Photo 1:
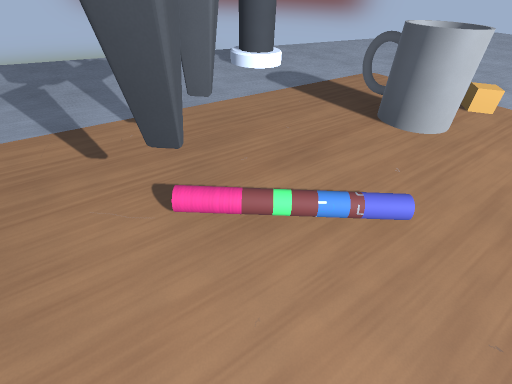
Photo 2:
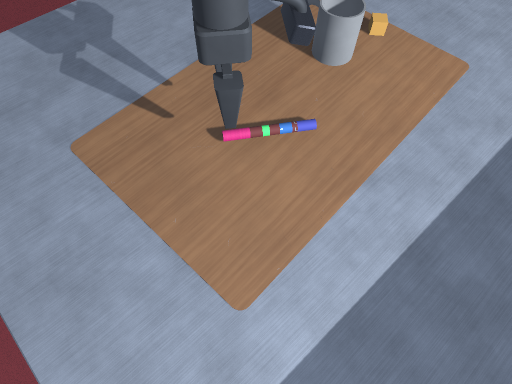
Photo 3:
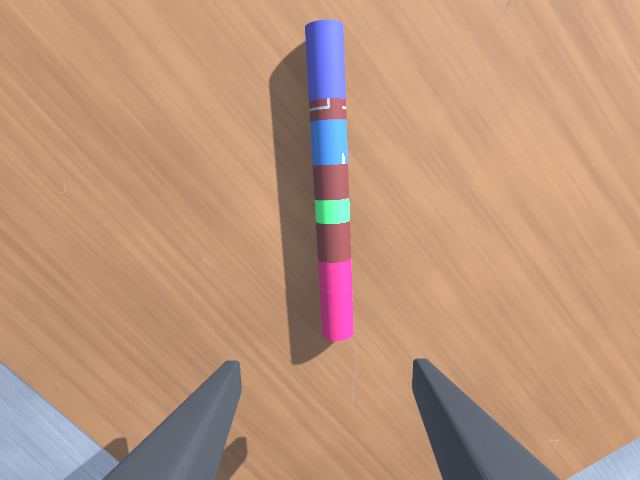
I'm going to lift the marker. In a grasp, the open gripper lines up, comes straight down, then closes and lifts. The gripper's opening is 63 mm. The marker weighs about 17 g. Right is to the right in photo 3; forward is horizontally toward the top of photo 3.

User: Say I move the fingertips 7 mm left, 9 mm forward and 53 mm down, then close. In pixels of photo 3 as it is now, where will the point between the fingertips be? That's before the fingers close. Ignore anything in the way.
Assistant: [312, 295]

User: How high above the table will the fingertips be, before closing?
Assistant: 5 mm

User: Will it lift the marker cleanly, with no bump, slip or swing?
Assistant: Yes.
